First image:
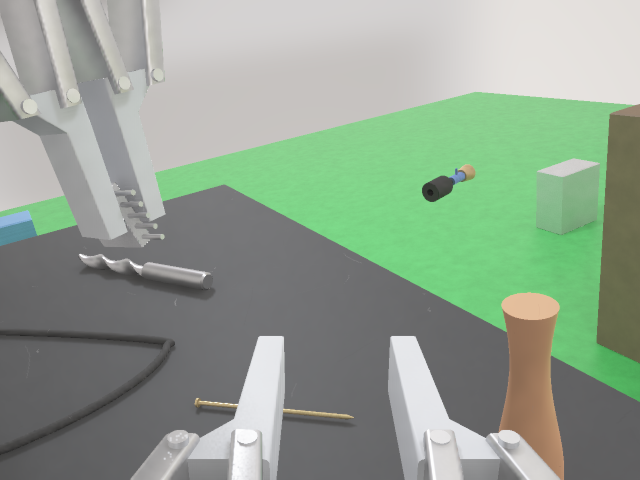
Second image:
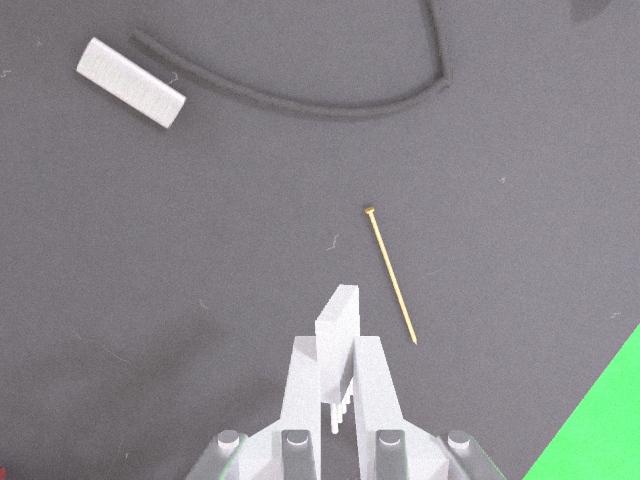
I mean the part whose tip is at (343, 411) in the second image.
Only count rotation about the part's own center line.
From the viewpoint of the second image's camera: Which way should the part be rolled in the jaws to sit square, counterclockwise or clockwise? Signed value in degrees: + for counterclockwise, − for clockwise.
16
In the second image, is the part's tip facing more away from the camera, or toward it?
away
